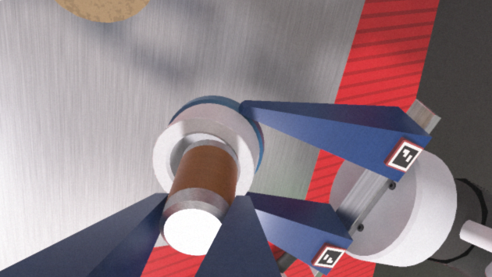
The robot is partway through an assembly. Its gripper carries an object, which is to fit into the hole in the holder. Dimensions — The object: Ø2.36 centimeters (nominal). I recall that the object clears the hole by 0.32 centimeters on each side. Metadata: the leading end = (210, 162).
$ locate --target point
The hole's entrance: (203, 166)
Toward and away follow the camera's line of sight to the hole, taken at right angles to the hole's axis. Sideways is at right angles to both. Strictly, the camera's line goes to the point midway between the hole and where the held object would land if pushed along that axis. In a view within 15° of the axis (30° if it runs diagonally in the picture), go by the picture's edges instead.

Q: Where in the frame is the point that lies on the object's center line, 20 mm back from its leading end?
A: (204, 187)
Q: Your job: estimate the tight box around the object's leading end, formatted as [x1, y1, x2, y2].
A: [187, 141, 234, 181]
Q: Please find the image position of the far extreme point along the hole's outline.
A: (188, 192)
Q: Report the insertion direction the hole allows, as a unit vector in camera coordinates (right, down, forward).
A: [0.01, -0.46, 0.89]
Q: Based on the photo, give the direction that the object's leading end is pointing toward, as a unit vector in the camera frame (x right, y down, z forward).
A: [-0.08, -0.55, 0.83]
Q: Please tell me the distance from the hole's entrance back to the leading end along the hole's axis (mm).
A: 3.6
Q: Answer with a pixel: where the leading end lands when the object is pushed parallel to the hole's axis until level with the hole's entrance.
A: (212, 158)
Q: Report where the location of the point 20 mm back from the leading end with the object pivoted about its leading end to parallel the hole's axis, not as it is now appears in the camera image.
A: (199, 182)
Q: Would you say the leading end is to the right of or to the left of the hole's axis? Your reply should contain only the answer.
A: right
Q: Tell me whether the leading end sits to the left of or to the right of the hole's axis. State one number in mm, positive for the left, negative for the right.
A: -1.8
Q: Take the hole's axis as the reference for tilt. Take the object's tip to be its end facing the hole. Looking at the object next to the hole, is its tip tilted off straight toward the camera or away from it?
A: Its tip is tilted off toward the camera.
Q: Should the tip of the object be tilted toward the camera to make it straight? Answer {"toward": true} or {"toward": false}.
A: {"toward": false}
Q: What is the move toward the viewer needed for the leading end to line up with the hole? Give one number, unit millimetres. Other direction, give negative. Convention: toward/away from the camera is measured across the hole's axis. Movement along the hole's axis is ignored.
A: -5.7
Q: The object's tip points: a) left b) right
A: a
